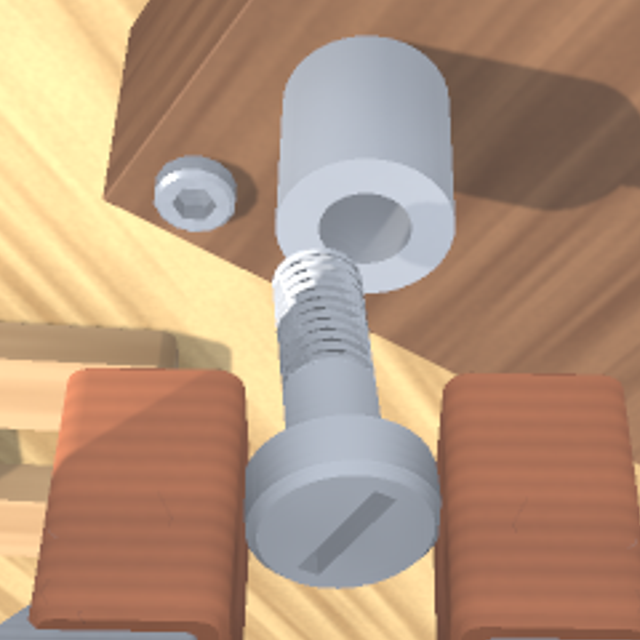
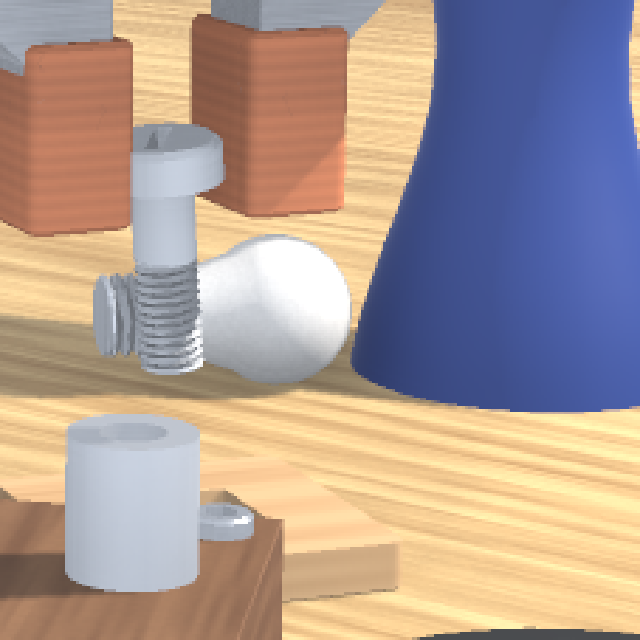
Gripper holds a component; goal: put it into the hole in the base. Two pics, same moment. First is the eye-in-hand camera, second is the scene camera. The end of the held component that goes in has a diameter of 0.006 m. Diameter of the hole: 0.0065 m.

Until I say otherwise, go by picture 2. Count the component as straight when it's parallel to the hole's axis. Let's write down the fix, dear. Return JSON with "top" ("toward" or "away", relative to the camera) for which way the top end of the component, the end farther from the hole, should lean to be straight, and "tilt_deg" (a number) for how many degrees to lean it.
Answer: {"top": "away", "tilt_deg": 5}
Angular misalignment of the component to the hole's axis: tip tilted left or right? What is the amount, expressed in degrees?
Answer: Right, 4 degrees
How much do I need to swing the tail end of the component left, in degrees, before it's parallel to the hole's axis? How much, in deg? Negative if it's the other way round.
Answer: -4
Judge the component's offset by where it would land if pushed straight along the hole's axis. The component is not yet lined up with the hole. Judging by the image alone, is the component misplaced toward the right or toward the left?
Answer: Toward the right
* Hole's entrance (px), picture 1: [365, 229]
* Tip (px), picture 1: [316, 279]
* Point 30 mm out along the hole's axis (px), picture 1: [363, 589]
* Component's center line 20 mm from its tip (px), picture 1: [343, 512]
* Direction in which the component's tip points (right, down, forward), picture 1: [-0.07, -0.77, 0.64]
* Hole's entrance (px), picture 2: [133, 431]
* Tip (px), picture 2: [171, 364]
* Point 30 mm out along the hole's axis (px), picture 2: [136, 111]
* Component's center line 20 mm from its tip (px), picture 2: [159, 155]
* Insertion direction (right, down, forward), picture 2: [0.00, 0.99, 0.16]
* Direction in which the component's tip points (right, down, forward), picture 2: [0.08, 0.97, 0.24]
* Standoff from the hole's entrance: 6 mm
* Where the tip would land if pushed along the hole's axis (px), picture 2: [170, 432]
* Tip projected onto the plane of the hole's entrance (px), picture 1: [318, 213]
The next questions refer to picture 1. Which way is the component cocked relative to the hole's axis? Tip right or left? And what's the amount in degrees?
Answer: Left, 6 degrees
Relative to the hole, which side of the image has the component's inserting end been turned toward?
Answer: Left
